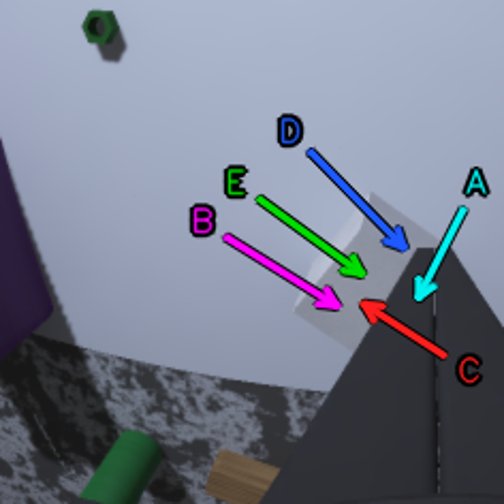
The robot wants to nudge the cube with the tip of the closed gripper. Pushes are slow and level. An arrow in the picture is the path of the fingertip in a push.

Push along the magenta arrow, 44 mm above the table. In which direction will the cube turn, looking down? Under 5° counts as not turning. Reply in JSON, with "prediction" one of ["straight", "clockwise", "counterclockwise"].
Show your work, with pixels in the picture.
The push goes from [226, 237] to [336, 305].
In the picture, it goes mostly right.
The center of mass is at [378, 280]. Projected to the push's height, it's at [375, 299].
The push's line passes below the center of mass.
Pushing right, below the center of mass, turns it counterclockwise.
Answer: {"prediction": "counterclockwise"}
